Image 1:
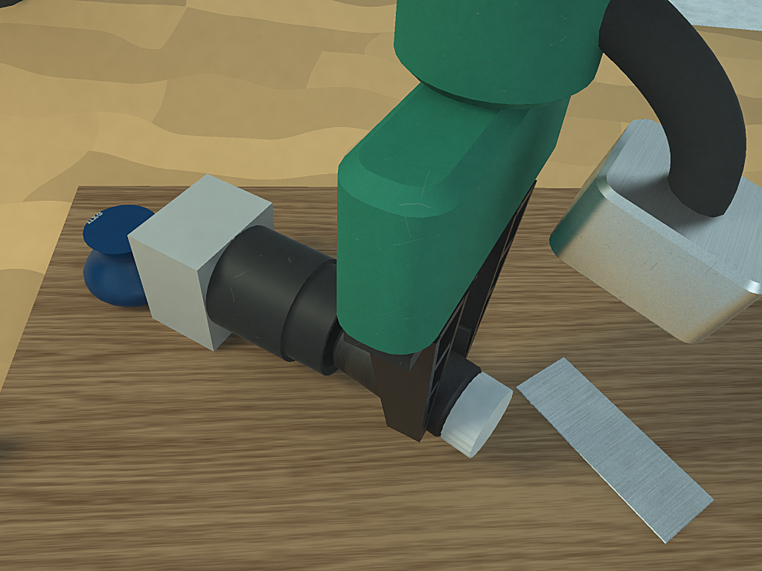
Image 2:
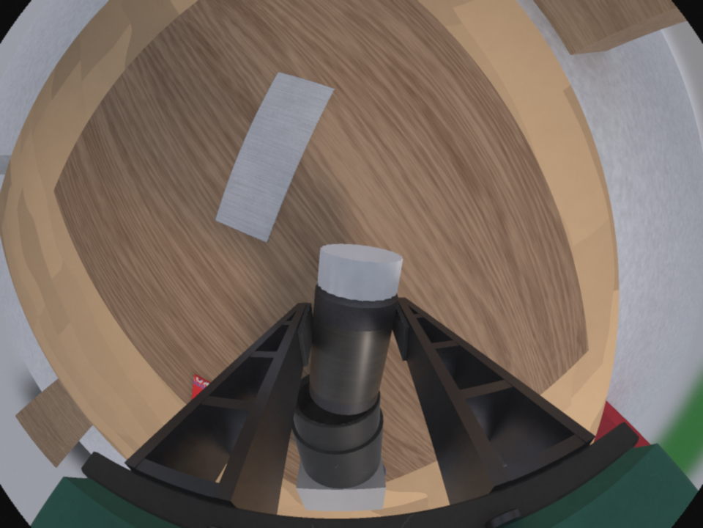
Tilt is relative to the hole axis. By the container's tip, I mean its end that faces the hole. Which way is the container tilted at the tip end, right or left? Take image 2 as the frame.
Left
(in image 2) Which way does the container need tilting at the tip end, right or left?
Right
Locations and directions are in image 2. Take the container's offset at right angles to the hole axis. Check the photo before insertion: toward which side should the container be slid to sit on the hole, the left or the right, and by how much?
The left, 3.8 mm
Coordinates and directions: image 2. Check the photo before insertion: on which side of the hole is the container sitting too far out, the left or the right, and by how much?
The right, 3.8 mm
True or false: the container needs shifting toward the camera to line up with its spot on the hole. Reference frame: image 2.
False
